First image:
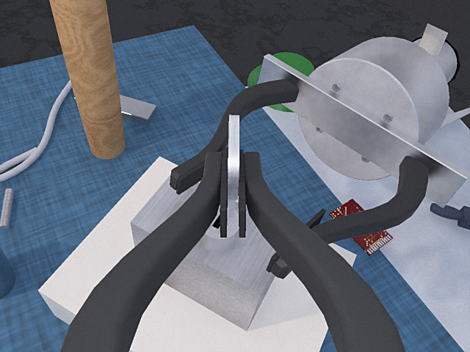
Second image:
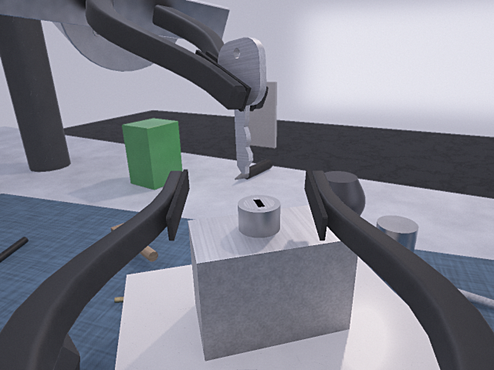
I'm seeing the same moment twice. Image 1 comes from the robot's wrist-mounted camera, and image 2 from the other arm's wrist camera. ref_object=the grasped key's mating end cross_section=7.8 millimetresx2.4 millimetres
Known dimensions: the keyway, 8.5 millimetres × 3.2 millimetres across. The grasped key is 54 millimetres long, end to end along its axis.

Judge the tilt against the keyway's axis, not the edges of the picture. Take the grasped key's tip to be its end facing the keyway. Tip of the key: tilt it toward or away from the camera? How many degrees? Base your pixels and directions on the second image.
Away, 8°
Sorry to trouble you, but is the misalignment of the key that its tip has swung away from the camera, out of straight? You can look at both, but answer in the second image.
No
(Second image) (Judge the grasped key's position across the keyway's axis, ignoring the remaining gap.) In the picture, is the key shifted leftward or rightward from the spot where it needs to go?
It's shifted leftward.
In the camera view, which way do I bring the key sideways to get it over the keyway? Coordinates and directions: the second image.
To the right
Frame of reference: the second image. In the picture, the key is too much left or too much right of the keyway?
Too much left
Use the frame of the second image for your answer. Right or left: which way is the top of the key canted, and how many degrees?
Left, 2 degrees
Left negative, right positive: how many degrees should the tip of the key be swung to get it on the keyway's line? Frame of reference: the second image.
-2°
